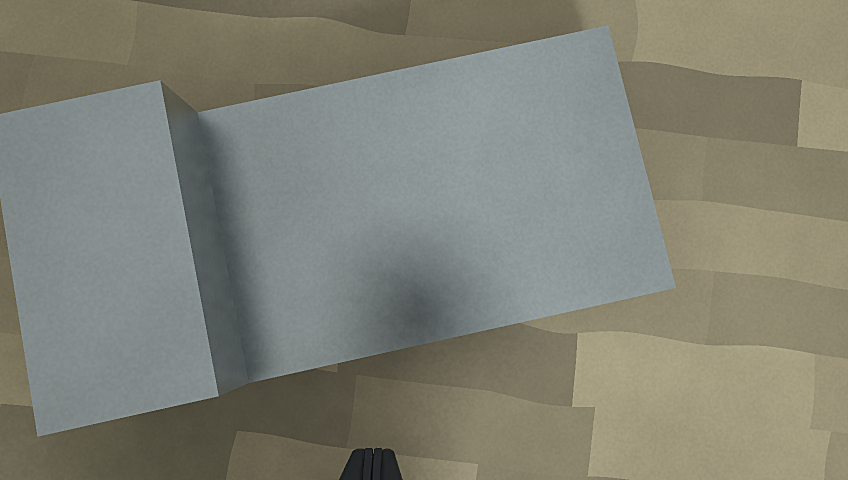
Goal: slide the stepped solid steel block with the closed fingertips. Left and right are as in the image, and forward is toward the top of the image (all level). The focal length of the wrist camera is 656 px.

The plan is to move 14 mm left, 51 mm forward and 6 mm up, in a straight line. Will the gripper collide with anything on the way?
Yes

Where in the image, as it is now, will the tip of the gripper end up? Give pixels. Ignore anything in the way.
(306, 212)

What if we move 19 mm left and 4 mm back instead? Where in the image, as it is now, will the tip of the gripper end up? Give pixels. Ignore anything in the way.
(283, 473)

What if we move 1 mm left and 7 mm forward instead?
(370, 419)

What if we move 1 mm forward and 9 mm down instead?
(377, 441)
